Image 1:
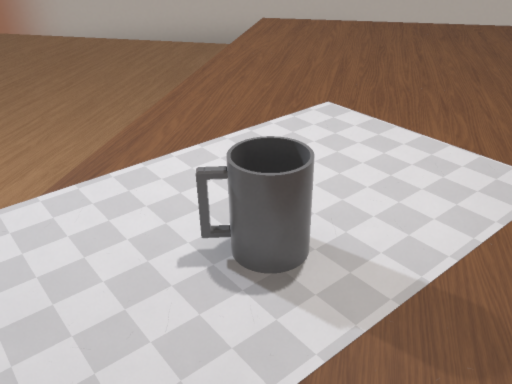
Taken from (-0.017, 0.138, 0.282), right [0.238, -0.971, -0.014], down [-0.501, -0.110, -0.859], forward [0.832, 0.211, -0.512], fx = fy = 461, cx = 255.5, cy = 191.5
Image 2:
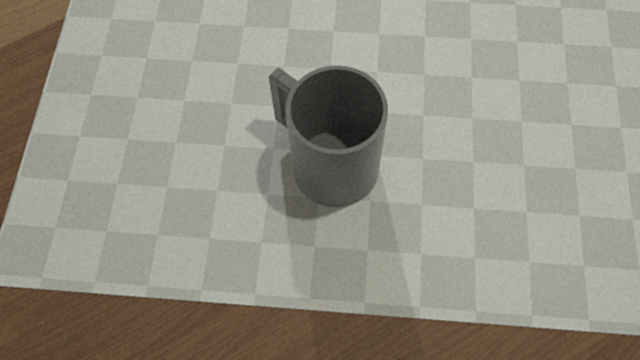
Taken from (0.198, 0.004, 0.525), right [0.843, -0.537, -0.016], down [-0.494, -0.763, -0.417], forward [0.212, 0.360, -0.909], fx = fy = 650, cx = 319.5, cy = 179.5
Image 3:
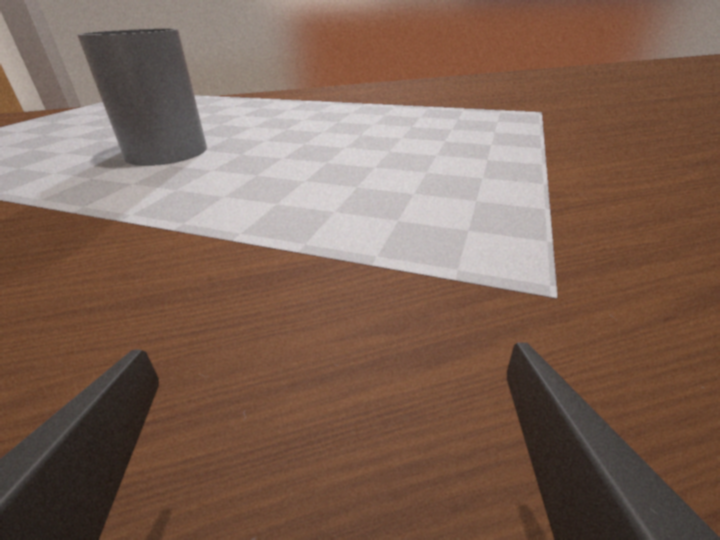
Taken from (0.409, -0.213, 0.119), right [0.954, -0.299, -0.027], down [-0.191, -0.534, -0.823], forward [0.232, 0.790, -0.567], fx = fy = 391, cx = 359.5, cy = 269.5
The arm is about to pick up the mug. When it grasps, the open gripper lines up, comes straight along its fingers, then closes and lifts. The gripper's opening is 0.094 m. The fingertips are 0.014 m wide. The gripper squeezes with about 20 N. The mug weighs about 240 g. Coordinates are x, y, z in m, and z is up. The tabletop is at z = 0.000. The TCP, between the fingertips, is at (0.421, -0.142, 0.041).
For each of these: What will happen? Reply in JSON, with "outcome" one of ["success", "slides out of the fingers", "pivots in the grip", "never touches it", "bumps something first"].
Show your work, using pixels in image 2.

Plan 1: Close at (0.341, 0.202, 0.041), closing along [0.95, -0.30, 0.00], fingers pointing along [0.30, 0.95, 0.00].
Open fingertips: (291, 170) and (400, 143)
Their height above the table: 0.041 m
Way in: clear.
The fingers overlap it by 0.027 m from their tips.
Width at the pads: 0.071 m
Once gripped, the pads press on it about 20° from head-on.
Weight: about 240 g
Center of mass: (330, 139)
The pads can hold that.
Answer: {"outcome": "success"}
